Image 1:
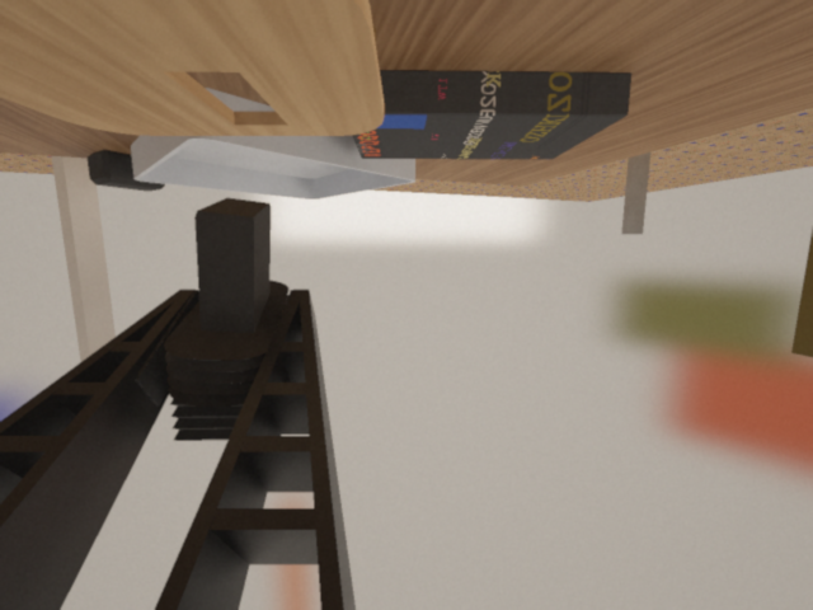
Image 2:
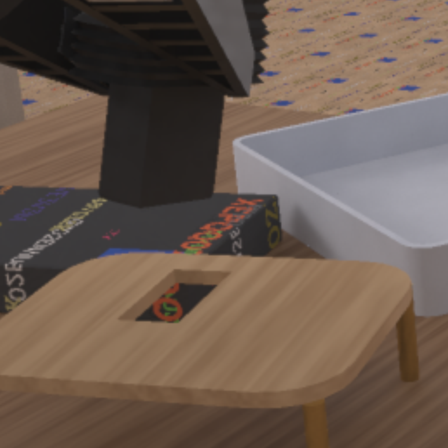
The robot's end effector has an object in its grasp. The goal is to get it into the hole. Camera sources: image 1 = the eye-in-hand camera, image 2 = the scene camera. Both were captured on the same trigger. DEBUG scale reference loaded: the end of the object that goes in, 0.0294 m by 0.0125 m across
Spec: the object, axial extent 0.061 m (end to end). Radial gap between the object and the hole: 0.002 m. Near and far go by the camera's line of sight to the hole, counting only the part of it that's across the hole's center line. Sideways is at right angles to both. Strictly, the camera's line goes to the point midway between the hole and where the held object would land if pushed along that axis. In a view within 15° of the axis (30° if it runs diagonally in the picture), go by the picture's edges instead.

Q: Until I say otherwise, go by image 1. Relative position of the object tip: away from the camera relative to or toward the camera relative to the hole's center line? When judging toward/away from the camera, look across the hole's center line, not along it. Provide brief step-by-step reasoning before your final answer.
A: Image 1: tip at (238,206), hole at (236,103)
Image 2: tip at (156,198), hole at (176,295)
Let g be the gap along the axis, d the offset away from image 1's camera, and s the offset to the right in image 1
s ≈ -1.1 mm
In image 1 it looks 24.2 mm out along the axis: 0.95 g + 0.33 d = 24.2
In image 2 it looks -1.7 mm across the axis (right is positive): 0.78 d - 0.63 s = -1.7
Solving: g = 26.5 mm, d = -3.1 mm
Answer: Toward
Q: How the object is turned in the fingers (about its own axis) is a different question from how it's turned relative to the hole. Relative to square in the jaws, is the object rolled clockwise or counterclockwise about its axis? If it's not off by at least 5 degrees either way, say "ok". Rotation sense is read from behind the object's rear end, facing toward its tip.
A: Clockwise
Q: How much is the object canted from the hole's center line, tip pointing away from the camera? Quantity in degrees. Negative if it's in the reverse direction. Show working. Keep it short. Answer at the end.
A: If it were straight, the object would be seen about 84° from end-on
It's seen about 98° from end-on
Its rear end leans 98 - 84 = 14° away from the camera, so its tip points toward the camera
Answer: -14
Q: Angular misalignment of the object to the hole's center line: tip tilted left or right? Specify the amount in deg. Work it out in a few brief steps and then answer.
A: Tip at (238,206)
50 mm back along its center line: (240,368)
If it were straight, that would be at (251,386)
The difference has a component of 9.8 px left
At about 3.68 px/mm, that's 9.8 / 3.68 = 2.7 mm
Its rear end leans asin(2.7 / 50) = 3° that way, so its tip points right
Answer: Right, 3 degrees
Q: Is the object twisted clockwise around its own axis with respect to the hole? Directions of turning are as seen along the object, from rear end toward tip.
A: Yes
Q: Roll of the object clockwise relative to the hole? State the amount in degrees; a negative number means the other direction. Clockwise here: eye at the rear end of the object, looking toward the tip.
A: 13
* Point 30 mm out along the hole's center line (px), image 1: (244,220)
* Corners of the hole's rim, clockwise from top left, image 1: (162,72), (238,72), (288,124), (234,124)
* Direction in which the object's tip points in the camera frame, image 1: [0.15, -0.92, -0.35]
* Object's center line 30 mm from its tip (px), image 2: (170,76)
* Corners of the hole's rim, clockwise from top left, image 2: (116,319), (174,269), (232,271), (178,323)
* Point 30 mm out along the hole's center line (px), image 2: (161,181)
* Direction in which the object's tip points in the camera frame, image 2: [-0.13, 0.98, 0.15]
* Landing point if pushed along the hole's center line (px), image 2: (169,299)
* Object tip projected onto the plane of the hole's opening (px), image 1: (231,97)
